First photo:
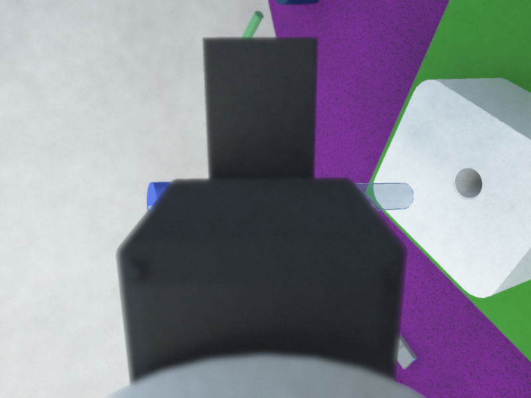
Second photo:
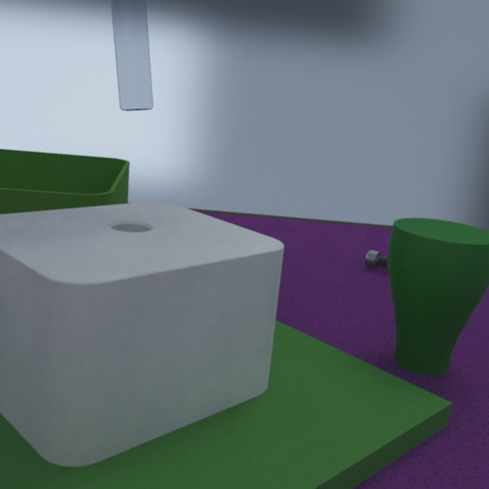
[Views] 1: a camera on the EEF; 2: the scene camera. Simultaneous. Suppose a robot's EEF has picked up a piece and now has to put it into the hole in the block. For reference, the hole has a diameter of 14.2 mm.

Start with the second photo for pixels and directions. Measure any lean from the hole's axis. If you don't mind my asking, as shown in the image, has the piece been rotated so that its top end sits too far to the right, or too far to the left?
Its top end sits 7° too far to the left.
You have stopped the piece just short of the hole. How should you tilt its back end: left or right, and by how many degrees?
Right, 7°
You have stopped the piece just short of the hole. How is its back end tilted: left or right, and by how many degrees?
Left, 7°
